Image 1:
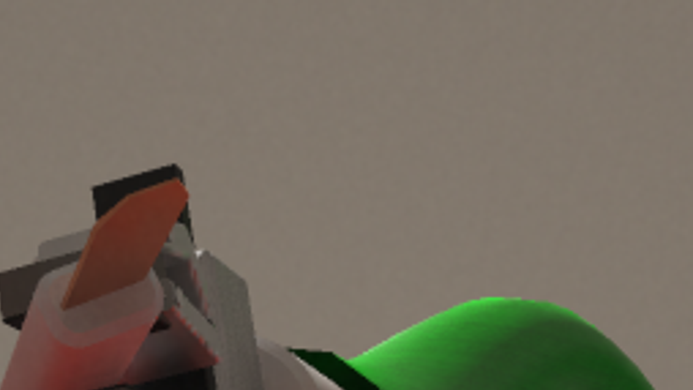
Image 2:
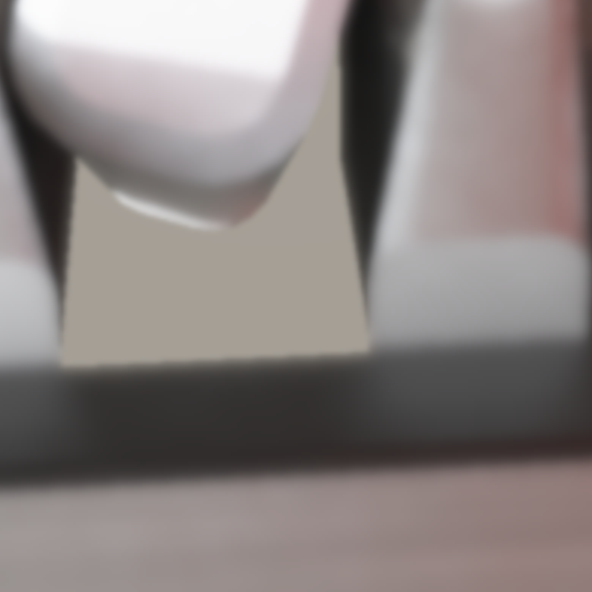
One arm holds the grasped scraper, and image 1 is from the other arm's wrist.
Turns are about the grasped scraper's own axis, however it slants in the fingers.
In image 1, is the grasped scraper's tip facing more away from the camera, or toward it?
Toward
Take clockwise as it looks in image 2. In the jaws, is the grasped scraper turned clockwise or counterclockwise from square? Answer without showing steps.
Clockwise
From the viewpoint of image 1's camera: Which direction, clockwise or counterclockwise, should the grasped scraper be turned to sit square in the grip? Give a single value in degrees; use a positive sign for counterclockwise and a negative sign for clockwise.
-18
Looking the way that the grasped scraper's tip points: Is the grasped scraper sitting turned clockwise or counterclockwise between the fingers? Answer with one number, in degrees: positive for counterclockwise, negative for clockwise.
-18
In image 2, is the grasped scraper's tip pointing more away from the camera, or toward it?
Away
